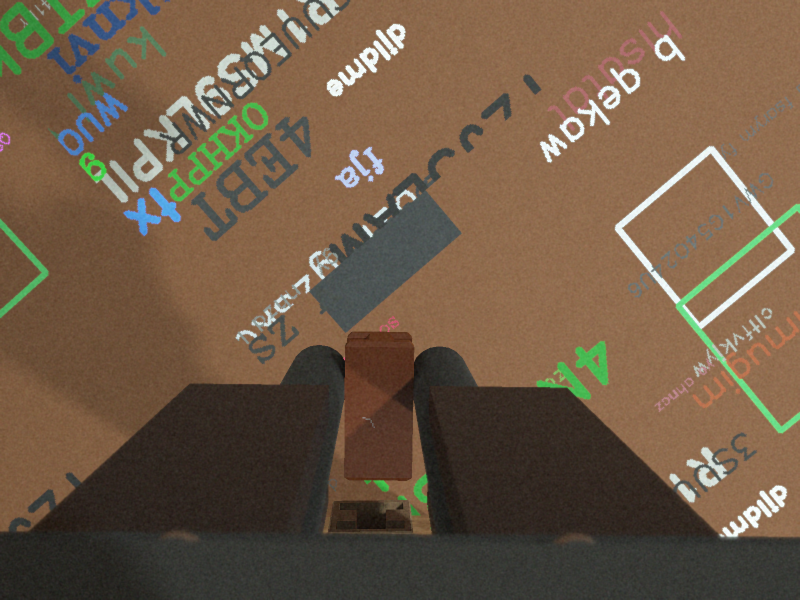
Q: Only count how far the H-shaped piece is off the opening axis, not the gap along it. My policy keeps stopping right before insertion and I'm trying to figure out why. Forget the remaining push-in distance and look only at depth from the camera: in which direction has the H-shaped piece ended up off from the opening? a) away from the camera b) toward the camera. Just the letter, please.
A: a

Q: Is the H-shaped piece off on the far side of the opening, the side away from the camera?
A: Yes

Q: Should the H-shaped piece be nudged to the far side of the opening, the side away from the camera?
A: No

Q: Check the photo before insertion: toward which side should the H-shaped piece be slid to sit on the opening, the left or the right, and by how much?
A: The left, 2 mm

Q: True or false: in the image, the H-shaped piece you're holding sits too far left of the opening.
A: False
